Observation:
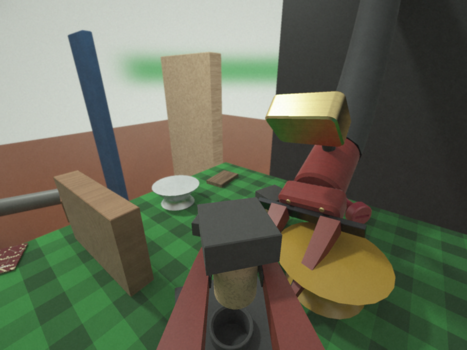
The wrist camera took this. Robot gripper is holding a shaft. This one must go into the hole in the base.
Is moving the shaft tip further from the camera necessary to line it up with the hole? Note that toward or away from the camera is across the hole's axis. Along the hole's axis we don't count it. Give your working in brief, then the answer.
Leading end at (235, 290), hole at (231, 324)
Gap along the axis ≈ 37.2 mm
Pushed straight in, it lands at (234, 331)
Its miss has a component of 7.7 px nearer to the camera
Scale that way ≈ 1.64 px/mm
Offset = 7.7 / 1.64 = 4.7 mm
Answer: Yes
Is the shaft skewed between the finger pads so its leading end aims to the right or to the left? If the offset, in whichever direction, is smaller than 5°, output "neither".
neither
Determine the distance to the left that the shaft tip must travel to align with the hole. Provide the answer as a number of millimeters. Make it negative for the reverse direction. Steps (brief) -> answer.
Leading end at (235, 290), hole at (231, 324)
Gap along the axis ≈ 37.2 mm
Pushed straight in, it lands at (234, 331)
Its miss has a component of 3.4 px to the right
Scale that way ≈ 1.57 px/mm
Offset = 3.4 / 1.57 = 2.2 mm
Answer: 2.2
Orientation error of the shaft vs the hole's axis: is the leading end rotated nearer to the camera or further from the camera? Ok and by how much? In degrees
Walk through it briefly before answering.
If it were straight, the shaft would be seen about 38° from end-on
It's seen about 38° from end-on
Its top leans 38 - 38 = 0°
Answer: 0°
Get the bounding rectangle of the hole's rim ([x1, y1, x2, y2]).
[213, 306, 249, 344]
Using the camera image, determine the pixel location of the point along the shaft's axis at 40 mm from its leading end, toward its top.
(235, 232)
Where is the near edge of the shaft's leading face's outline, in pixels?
(235, 308)
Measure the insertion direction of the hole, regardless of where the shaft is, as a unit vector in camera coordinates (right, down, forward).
[0.00, 0.91, 0.40]
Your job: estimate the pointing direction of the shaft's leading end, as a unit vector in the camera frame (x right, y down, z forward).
[0.00, 0.91, 0.41]
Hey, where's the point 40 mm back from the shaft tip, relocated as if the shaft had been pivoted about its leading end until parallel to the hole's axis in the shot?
(235, 232)
